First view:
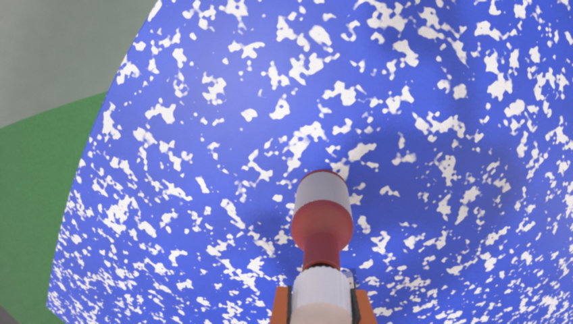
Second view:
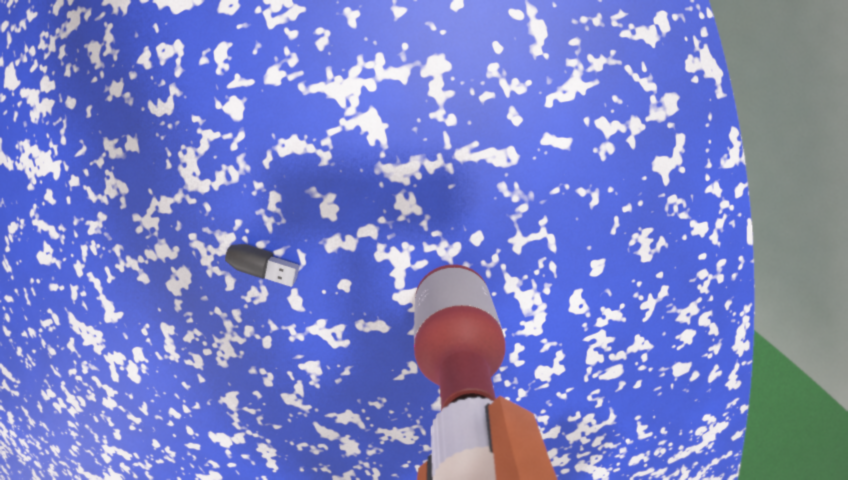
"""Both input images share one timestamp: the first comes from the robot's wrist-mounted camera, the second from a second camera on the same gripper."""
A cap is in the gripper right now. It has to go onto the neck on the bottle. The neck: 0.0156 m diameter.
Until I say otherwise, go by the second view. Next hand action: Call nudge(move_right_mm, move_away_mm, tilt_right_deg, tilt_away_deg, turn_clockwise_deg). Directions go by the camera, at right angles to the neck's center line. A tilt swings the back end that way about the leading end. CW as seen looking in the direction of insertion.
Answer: nudge(0.1, -0.2, 0, 0, 0)
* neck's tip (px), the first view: [321, 274]
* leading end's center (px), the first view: [321, 286]
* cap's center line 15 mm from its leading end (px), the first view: [320, 316]
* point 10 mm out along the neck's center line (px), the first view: [320, 292]
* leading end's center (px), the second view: [472, 429]
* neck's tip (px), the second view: [469, 411]
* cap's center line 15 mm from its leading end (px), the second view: [478, 470]
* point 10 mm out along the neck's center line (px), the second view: [473, 435]
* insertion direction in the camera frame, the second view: [-0.01, -0.31, 0.95]
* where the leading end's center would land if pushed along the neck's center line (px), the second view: [469, 411]
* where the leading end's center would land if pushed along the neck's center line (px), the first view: [321, 274]
